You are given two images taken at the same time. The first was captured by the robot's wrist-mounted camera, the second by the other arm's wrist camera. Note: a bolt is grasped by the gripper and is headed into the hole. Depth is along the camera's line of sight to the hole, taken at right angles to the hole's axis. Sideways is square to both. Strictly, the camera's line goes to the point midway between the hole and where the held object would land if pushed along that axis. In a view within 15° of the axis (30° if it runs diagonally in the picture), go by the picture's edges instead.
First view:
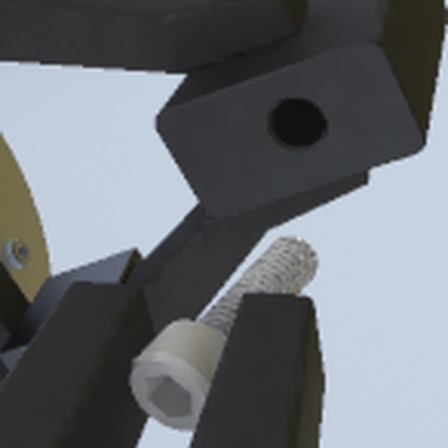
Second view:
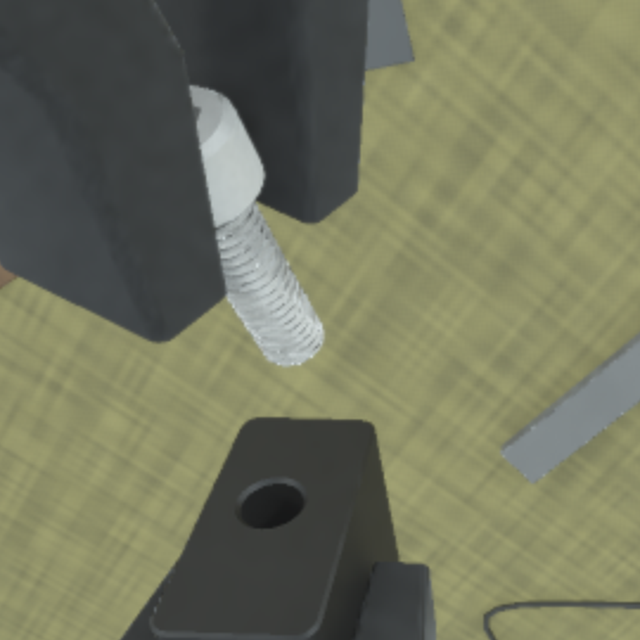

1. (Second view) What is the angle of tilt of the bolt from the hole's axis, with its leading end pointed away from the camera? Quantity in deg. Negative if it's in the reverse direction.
13

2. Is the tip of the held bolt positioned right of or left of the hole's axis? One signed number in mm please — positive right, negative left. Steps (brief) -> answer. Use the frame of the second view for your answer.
Leading end at (294, 341), hole at (271, 502)
Gap along the axis ≈ 21.2 mm
Pushed straight in, it lands at (334, 497)
Its miss has a component of 61.8 px right
Scale that way ≈ 9.38 px/mm
Offset = 61.8 / 9.38 = 6.6 mm
Answer: 6.6

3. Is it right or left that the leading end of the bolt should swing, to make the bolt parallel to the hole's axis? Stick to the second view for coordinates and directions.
left
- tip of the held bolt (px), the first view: (296, 257)
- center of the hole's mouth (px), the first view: (297, 125)
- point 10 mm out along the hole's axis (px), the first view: (281, 161)
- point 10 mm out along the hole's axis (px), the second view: (248, 436)
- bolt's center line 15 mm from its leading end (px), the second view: (222, 222)
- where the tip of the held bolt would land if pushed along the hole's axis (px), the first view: (327, 167)

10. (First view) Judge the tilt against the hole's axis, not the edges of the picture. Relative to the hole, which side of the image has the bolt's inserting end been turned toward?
Right

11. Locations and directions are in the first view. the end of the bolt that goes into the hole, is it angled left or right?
right
